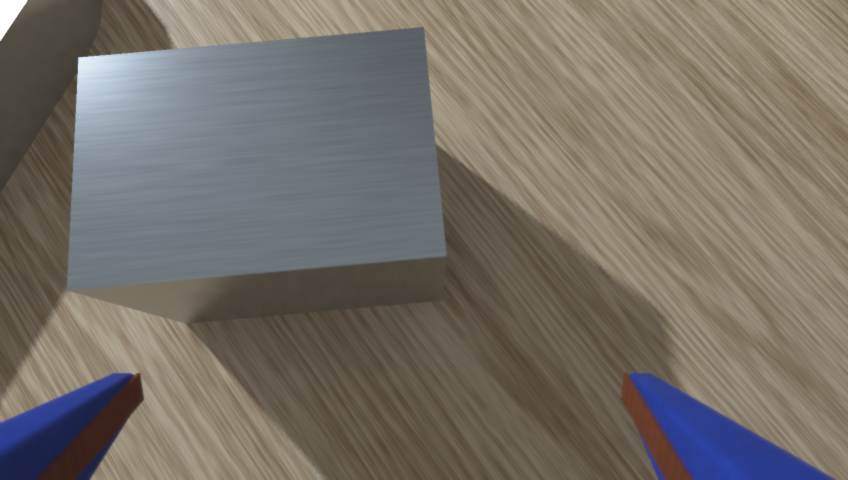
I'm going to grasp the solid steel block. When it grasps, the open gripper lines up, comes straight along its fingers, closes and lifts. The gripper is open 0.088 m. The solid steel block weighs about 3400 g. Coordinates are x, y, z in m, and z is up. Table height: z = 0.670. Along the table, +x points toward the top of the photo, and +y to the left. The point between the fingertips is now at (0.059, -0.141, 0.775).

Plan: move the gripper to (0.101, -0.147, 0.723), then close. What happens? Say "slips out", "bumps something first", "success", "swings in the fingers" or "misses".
bumps something first

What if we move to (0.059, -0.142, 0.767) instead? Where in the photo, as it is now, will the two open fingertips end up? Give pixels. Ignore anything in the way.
(166, 386) and (613, 386)

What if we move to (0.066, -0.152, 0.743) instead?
(254, 354) and (627, 354)

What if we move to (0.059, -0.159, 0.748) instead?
(273, 387) and (665, 387)

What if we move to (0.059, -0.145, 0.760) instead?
(194, 386) and (619, 386)
